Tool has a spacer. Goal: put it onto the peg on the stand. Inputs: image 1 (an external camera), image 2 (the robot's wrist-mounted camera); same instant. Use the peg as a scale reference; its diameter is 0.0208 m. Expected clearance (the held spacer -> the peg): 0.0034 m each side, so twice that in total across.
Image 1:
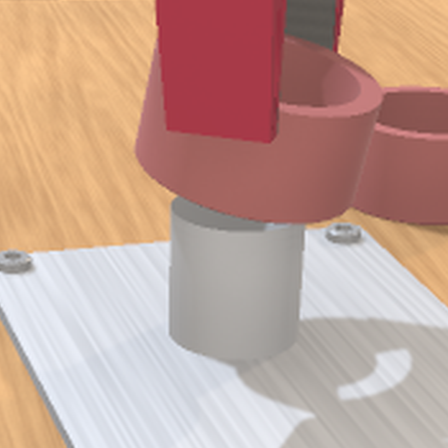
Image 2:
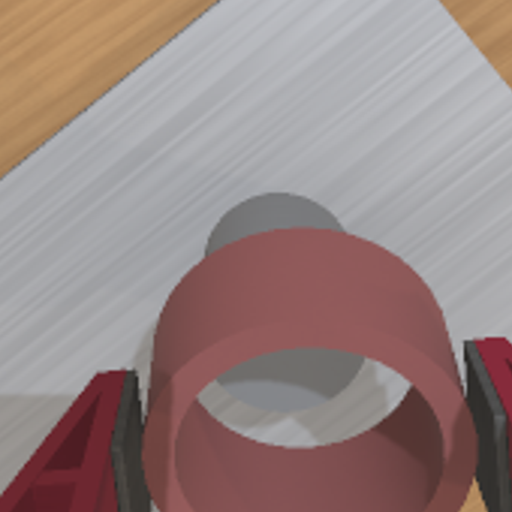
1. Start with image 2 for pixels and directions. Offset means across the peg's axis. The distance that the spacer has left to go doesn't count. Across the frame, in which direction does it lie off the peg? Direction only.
right

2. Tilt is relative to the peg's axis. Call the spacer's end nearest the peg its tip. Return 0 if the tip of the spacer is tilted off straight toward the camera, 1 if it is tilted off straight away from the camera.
0

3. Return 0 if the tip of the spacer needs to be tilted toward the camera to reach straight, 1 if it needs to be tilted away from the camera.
1

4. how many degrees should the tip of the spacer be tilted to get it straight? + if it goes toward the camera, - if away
-11°
